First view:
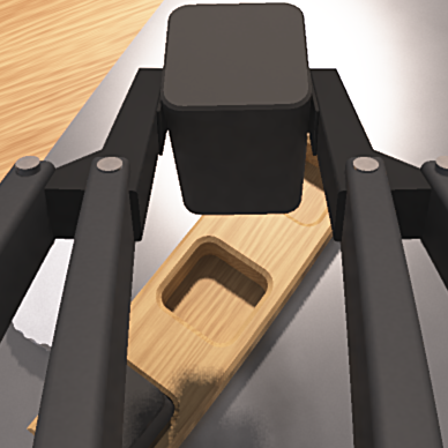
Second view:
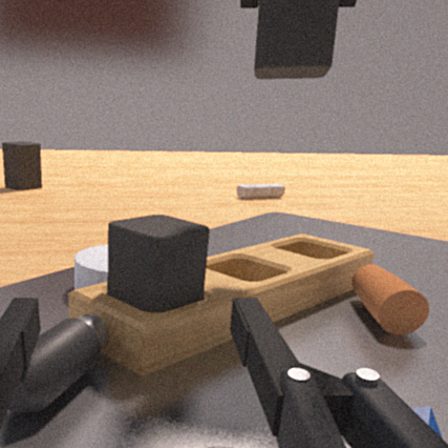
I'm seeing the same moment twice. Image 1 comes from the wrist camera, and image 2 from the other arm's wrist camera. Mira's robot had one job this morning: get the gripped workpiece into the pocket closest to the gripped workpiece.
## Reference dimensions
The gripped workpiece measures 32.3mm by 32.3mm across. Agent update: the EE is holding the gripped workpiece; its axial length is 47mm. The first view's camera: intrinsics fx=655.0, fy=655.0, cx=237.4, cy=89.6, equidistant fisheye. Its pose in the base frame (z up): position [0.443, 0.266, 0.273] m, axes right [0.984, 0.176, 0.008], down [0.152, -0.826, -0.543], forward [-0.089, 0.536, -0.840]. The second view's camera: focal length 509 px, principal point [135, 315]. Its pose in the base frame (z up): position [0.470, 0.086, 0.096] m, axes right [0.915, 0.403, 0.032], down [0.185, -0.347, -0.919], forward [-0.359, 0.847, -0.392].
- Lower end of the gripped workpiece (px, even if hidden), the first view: [242, 165]
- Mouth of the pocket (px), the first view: [214, 290]
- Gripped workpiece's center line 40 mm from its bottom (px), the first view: [237, 72]
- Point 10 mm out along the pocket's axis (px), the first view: [213, 283]
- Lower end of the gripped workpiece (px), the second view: [290, 73]
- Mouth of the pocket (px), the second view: [245, 266]
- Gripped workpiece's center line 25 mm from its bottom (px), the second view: [296, 10]
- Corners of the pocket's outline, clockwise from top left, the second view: [197, 263], [239, 253], [293, 268], [251, 282]
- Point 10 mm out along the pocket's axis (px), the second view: [247, 247]
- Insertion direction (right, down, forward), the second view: [-0.03, 0.92, 0.39]
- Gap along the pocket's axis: 88 mm
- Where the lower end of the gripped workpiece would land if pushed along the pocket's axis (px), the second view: [265, 261]
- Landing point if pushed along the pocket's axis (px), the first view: [239, 262]
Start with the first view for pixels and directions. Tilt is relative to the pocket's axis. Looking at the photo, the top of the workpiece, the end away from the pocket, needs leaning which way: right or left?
right
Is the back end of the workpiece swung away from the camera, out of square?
Yes
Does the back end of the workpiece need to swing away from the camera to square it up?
No
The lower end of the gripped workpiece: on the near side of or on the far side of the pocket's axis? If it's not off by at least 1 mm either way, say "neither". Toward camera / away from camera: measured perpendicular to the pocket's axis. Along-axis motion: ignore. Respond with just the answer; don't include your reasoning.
Far side
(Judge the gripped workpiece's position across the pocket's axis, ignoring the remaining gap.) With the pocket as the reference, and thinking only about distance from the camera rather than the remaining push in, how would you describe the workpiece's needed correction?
Closer to the camera
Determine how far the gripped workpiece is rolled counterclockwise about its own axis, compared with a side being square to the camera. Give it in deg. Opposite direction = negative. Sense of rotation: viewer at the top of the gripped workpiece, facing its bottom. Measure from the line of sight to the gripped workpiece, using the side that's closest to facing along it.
-3
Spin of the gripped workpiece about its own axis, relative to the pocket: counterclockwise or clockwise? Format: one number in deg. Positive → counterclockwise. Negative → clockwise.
35
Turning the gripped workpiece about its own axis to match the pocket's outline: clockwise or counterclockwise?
Clockwise
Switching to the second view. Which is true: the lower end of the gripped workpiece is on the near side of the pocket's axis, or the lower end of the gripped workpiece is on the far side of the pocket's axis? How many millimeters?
Far side, 12 mm
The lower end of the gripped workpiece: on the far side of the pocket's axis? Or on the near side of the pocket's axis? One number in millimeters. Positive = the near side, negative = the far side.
-12
